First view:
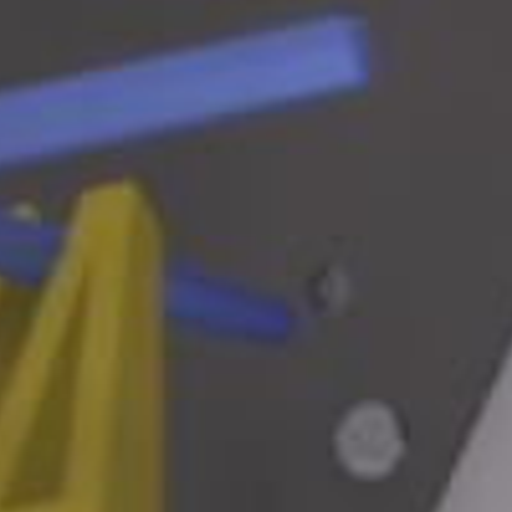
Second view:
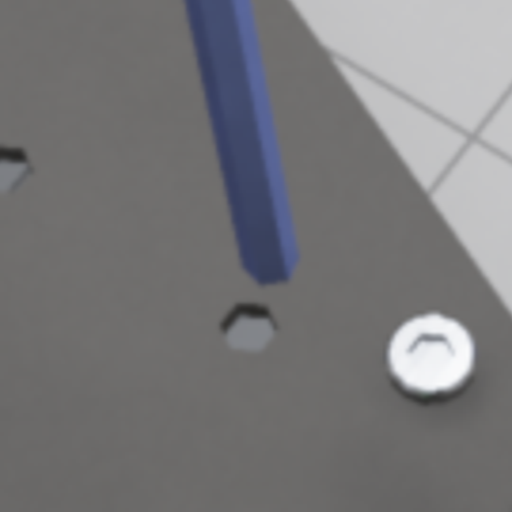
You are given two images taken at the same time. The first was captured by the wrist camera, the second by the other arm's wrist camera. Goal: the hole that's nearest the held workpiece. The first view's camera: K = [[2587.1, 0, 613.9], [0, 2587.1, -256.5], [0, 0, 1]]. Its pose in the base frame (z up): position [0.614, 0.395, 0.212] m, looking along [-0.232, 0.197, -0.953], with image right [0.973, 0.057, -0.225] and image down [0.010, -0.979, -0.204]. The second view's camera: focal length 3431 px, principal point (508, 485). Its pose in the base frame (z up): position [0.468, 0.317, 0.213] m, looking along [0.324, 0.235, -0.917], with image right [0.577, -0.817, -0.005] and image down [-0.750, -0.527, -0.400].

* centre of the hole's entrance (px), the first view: (329, 288)
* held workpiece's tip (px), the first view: (278, 324)
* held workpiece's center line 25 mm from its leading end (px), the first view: (174, 294)
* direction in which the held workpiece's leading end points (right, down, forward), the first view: [0.17, 0.29, 0.94]
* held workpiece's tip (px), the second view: (271, 265)
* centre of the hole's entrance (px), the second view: (248, 326)
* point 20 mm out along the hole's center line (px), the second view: (225, 185)
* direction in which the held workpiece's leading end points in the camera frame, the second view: [0.05, 0.49, 0.87]
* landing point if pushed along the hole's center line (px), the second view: (283, 345)
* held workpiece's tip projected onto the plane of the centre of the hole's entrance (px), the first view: (329, 322)
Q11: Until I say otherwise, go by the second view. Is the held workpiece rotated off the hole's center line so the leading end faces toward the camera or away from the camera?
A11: toward
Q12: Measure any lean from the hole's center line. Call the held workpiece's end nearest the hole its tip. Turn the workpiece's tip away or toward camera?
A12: away
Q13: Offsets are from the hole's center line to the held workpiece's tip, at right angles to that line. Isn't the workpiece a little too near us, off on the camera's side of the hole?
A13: Yes
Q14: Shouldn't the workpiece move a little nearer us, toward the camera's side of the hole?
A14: No
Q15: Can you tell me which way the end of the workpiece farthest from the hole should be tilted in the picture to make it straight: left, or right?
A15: Right
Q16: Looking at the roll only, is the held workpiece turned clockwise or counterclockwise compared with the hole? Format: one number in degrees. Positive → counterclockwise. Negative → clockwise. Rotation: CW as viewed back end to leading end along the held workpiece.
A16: 15
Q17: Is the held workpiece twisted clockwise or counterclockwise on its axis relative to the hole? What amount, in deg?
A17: 15 degrees counterclockwise
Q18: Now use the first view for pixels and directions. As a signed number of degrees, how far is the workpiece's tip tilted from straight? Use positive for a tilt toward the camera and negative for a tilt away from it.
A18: -3°
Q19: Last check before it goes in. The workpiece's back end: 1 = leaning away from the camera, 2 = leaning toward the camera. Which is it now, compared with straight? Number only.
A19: 2
